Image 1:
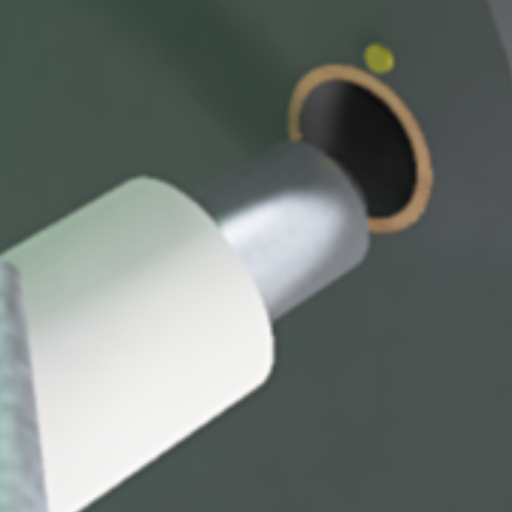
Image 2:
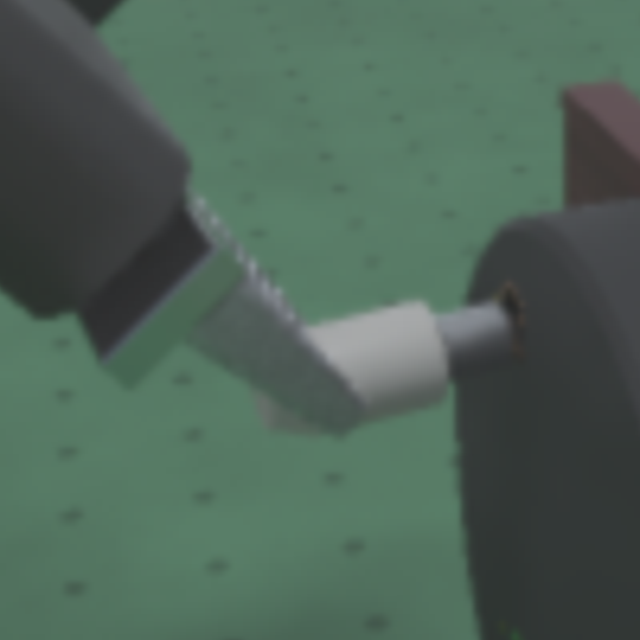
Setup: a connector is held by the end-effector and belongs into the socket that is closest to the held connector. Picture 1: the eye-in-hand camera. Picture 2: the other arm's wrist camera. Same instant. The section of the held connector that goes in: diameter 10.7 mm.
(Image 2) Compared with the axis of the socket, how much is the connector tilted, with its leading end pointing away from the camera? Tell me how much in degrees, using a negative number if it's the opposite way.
4
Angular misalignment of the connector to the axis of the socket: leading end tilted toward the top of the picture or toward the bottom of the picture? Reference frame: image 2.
up
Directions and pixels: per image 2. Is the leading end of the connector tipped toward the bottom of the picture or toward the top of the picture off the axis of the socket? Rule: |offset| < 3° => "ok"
up
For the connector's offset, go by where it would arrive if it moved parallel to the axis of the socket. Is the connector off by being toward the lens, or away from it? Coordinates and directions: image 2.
Toward the lens, 3.1 mm.
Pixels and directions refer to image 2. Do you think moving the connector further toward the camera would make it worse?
Yes
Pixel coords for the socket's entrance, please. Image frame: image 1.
(356, 150)
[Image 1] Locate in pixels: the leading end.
(330, 195)
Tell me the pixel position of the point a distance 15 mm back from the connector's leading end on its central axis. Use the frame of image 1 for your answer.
(178, 292)
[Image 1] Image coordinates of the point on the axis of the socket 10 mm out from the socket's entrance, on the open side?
(262, 206)
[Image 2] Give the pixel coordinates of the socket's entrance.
(513, 322)
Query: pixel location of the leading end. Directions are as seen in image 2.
(508, 333)
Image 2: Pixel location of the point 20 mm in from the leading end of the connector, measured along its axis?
(393, 362)
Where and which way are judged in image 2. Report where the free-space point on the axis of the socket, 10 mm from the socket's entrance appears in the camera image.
(455, 332)
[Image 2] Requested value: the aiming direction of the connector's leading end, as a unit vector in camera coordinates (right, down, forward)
[0.91, -0.17, 0.39]
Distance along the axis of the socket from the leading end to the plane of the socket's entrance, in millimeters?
2.0 mm
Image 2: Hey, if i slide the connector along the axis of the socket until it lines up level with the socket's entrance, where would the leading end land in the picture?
(520, 331)
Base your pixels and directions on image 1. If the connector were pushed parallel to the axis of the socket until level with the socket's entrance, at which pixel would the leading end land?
(347, 184)
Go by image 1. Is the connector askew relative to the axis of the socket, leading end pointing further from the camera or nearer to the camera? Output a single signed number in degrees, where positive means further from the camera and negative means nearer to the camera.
-6
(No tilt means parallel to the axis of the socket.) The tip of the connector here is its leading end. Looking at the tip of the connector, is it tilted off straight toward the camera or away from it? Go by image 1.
Toward
